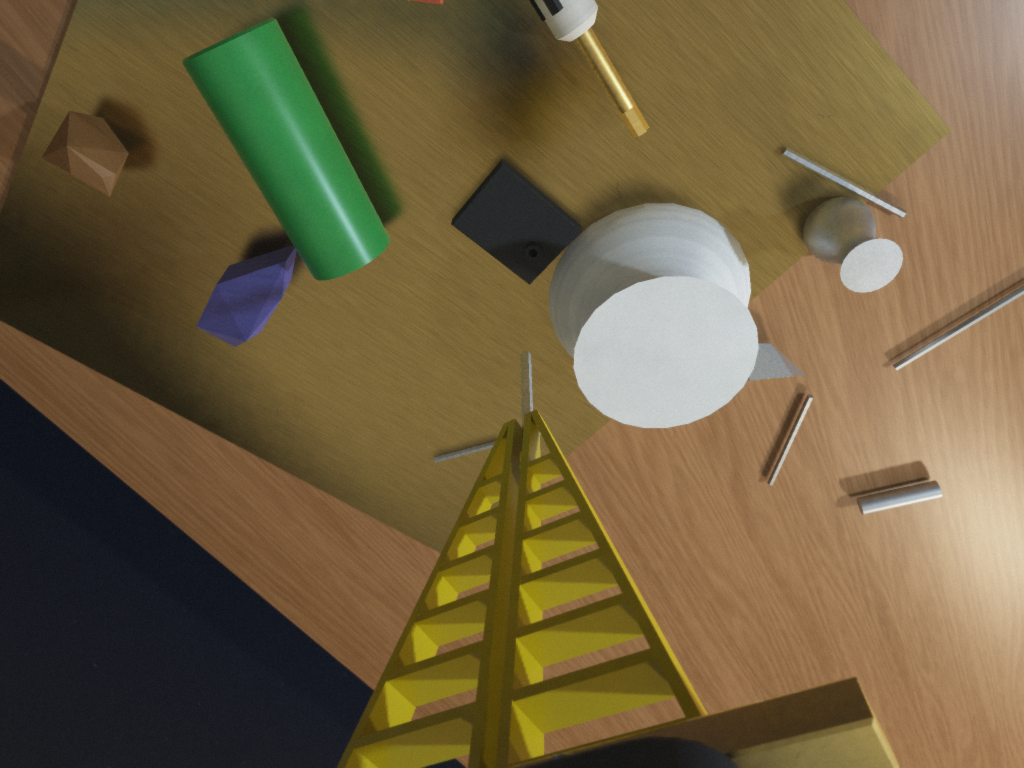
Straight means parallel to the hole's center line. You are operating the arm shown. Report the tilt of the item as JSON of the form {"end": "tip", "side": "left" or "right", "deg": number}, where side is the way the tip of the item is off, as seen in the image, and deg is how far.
{"end": "tip", "side": "left", "deg": 2}
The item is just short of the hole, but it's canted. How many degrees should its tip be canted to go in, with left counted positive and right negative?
-2°
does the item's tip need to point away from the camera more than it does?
yes
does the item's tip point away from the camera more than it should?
no
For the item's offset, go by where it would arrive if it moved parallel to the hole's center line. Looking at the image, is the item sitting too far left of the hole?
Yes
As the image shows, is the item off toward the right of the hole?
No
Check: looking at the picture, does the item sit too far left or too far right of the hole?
Too far left
